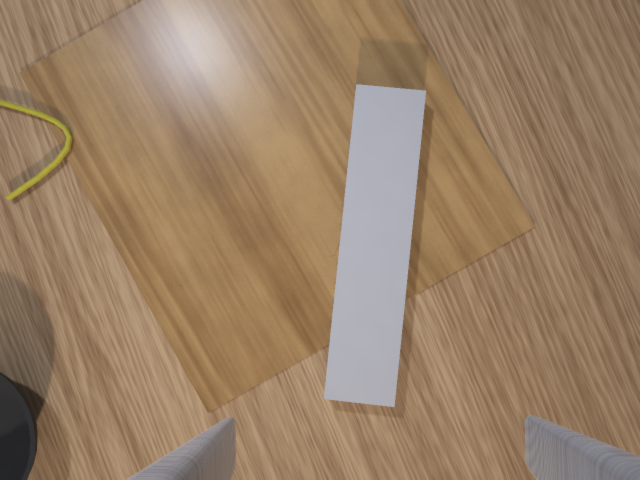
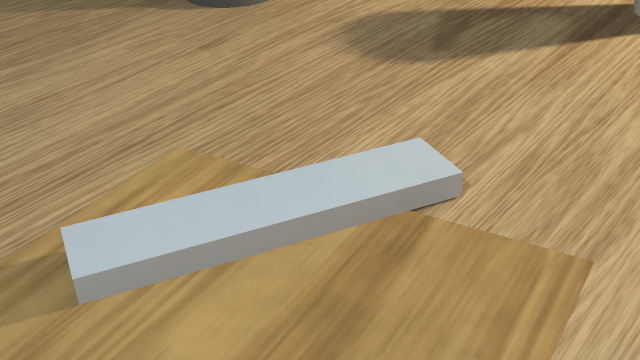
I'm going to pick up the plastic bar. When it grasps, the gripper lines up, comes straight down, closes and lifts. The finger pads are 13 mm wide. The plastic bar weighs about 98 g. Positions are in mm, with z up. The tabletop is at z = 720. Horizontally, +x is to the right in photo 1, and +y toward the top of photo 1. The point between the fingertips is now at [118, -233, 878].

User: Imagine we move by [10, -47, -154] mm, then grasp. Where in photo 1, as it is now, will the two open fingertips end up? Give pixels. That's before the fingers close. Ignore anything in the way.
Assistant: [308, 403] and [426, 403]

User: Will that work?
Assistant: Yes
